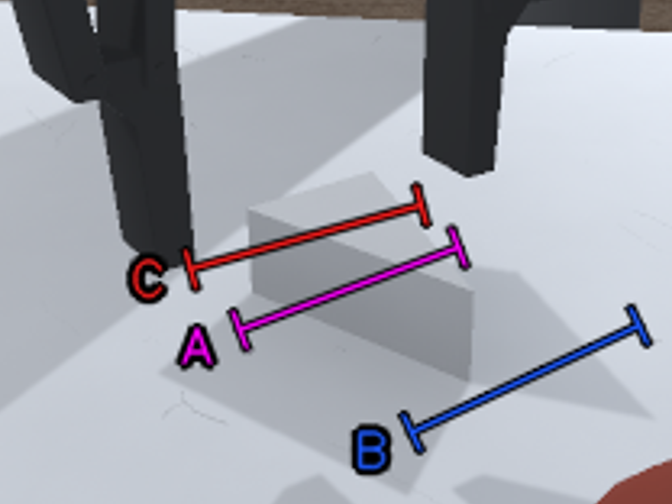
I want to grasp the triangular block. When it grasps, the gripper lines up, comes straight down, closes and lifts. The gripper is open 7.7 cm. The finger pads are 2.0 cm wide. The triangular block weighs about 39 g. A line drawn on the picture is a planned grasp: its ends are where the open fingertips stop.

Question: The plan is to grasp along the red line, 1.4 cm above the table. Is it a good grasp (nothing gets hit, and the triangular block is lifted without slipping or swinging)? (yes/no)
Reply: yes
